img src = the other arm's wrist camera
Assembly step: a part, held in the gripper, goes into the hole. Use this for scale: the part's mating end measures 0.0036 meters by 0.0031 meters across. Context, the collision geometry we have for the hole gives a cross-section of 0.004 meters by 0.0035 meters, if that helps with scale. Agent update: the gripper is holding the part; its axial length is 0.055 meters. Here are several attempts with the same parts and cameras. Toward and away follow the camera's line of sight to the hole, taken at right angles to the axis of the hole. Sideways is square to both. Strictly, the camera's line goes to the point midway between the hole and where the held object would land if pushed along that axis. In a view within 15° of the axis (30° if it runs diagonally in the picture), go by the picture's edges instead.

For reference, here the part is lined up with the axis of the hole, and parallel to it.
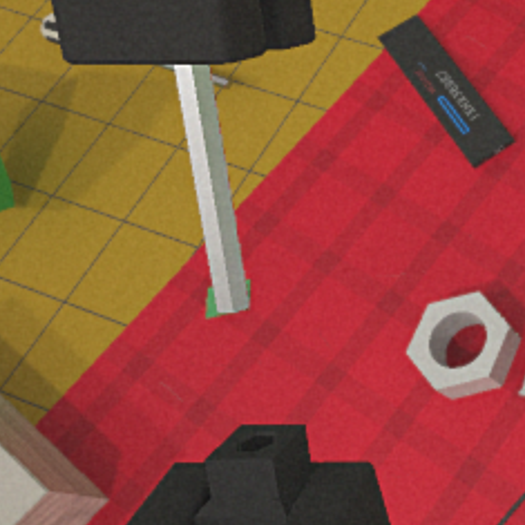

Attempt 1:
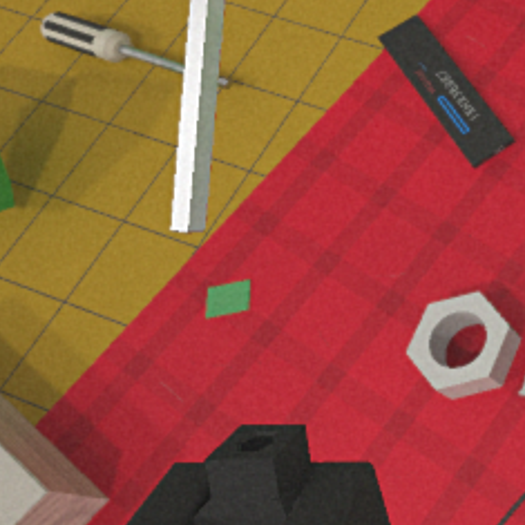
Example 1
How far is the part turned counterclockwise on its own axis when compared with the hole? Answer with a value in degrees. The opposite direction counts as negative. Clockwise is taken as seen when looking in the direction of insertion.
0
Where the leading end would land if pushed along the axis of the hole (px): (227, 446)

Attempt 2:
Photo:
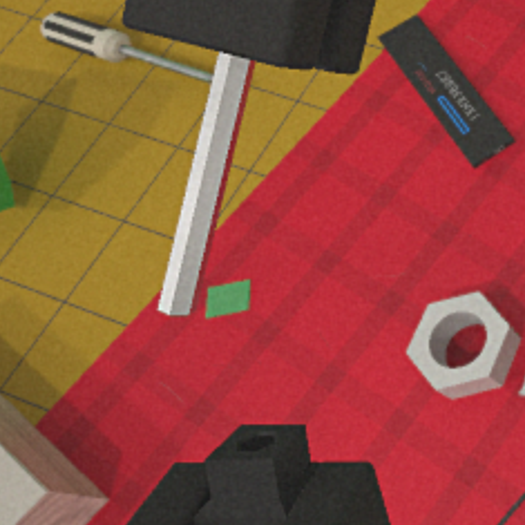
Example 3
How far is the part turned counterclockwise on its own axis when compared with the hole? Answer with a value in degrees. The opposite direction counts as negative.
-20
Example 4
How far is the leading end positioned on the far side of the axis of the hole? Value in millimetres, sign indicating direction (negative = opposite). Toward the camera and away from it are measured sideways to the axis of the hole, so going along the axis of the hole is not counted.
-1.4
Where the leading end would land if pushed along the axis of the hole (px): (205, 462)

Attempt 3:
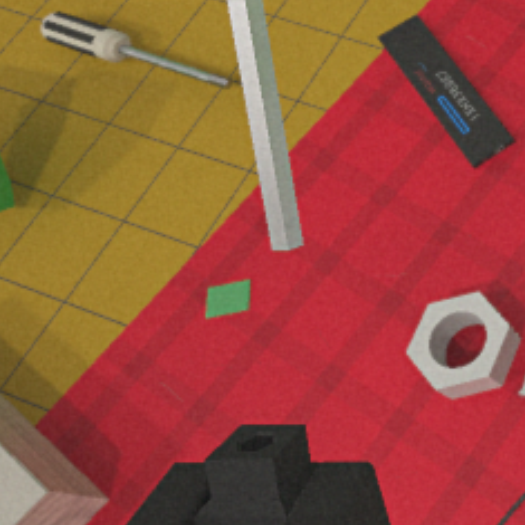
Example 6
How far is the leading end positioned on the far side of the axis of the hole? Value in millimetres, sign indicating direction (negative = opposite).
-4.0
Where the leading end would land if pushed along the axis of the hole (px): (317, 441)

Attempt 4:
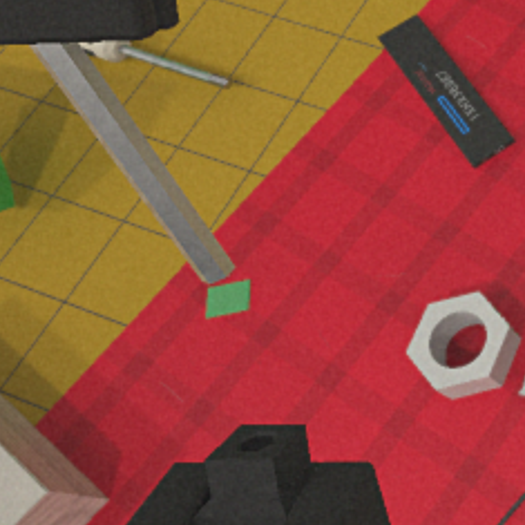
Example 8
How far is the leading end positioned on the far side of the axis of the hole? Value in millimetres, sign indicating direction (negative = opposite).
-0.8
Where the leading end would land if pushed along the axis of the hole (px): (249, 446)

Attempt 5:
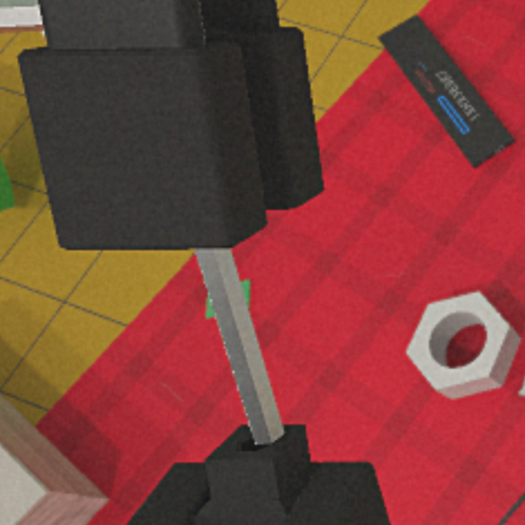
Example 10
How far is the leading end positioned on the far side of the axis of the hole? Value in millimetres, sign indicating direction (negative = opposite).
-1.0
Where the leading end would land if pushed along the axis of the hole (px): (270, 441)

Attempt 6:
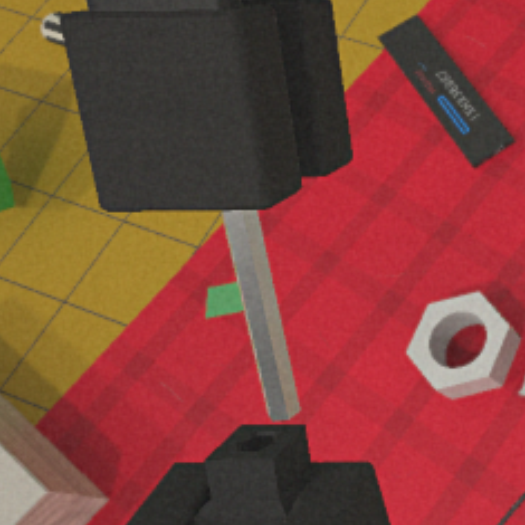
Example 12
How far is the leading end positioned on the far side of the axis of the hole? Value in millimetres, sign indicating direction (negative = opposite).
-2.3
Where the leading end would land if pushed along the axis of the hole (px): (289, 441)

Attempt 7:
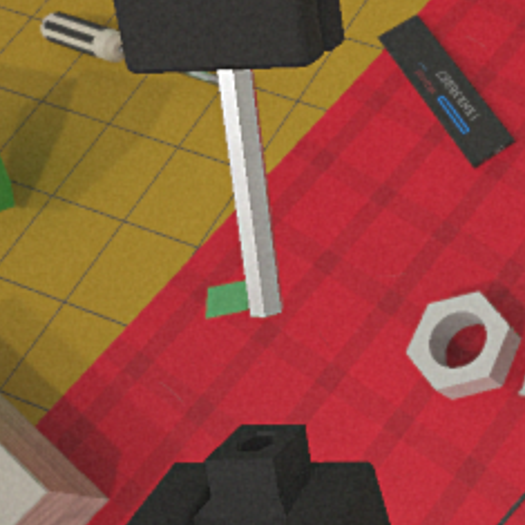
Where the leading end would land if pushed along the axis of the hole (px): (287, 436)
